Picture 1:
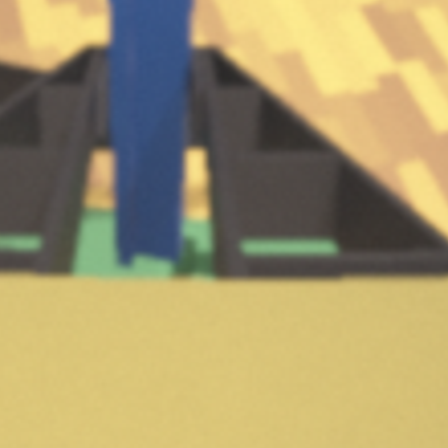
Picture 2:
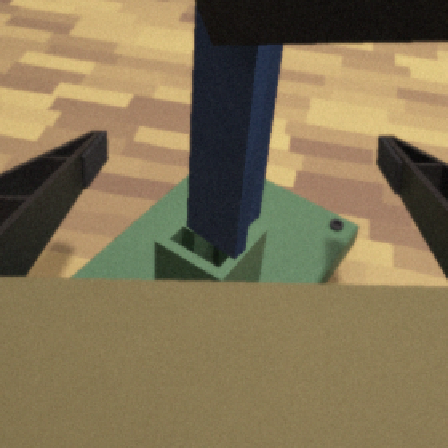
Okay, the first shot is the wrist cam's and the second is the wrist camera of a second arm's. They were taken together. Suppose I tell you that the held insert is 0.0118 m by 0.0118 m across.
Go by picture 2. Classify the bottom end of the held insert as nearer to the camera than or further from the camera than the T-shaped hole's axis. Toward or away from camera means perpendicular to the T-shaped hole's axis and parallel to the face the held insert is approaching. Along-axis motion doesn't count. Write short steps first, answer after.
Picture 2: tip at [230, 225], T-shaped hole at [211, 234]
Picture 1: tip at [151, 248], T-shaped hole at [202, 263]
Let g be the gap along the axis, d the offset away from picture 2's camera, and s the offset to the right in picture 2
s ≈ 3.7 mm
In picture 2 it looks 1.9 mm out along the axis: 0.68 g + 0.74 d - 0.01 s = 1.9
In picture 1 it looks -10.4 mm across the axis (right is positive): 0.87 d + 0.48 s = -10.4
Solving: g = 18.1 mm, d = -14.0 mm
Final answer: Nearer

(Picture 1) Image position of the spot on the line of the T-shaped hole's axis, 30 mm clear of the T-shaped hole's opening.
[209, 176]

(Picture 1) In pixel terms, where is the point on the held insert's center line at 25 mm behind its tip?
[152, 167]

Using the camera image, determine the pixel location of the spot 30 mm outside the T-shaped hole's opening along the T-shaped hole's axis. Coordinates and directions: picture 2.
[219, 130]

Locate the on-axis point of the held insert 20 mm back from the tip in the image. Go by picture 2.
[238, 144]

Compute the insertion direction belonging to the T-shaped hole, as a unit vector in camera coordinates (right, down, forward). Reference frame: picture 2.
[-0.07, 0.79, 0.61]

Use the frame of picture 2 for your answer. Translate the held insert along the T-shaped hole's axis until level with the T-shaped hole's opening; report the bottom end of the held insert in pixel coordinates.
[224, 286]

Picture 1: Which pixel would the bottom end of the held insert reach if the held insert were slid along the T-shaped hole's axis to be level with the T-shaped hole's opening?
[150, 296]

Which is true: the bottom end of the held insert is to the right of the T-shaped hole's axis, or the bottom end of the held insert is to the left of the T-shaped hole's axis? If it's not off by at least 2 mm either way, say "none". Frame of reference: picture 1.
Left
